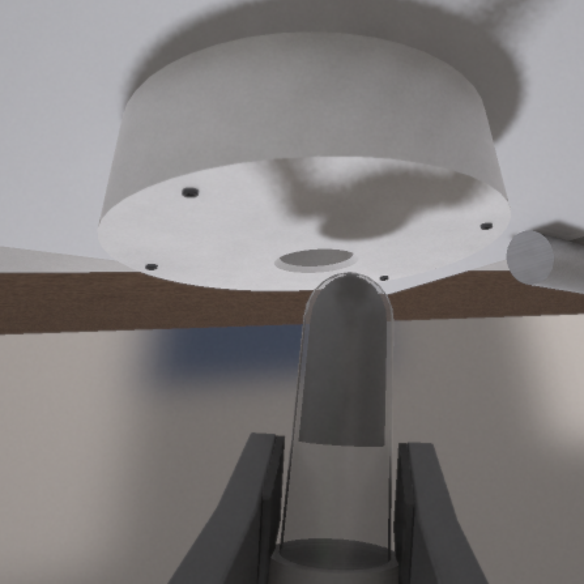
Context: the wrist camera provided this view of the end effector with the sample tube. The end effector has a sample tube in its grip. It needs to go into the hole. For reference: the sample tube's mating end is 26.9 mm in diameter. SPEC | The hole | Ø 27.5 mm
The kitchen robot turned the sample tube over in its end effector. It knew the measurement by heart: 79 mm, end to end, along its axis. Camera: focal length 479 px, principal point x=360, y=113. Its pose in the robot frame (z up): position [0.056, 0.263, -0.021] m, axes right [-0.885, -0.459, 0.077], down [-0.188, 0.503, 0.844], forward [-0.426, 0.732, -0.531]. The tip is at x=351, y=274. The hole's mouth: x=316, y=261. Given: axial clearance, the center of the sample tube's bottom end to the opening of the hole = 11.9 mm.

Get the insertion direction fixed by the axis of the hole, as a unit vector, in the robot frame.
[0.00, 0.00, -1.00]

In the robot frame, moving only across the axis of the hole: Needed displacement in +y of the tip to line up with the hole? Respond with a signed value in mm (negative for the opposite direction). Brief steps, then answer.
Move right ≈ -11.5 mm, along [-0.90, -0.43, 0.00]
Move away from the camera ≈ 27.0 mm, along [-0.43, 0.90, 0.00]
y: -11.5 × -0.43 + 27.0 × 0.9 = 29.2 mm
So: 29.2

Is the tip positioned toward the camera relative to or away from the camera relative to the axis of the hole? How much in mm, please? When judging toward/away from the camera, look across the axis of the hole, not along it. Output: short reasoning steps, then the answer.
Tip at x=351, y=274, hole at x=316, y=261
Gap along the axis ≈ 11.9 mm
Pushed straight in, it lands at x=348, y=236
Its miss has a component of 22.7 px toward the camera
Scale that way ≈ 0.84 px/mm
Offset = 22.7 / 0.84 = 27.0 mm
So: toward, 27.0 mm

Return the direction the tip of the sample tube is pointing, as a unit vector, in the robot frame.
[-0.11, -0.06, -0.99]

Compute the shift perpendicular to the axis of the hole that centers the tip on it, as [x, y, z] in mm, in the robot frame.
[-1.1, 29.3, 0.0]

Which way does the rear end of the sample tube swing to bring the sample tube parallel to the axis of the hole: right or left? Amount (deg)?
right, 7°

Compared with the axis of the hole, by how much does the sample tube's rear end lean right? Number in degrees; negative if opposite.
-7

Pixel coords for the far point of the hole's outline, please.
x=318, y=271

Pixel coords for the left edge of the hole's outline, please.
x=279, y=264

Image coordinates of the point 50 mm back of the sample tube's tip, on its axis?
x=339, y=472

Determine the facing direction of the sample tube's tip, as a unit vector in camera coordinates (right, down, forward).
[0.05, -0.85, 0.53]

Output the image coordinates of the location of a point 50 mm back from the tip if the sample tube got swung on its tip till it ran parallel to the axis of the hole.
x=364, y=471
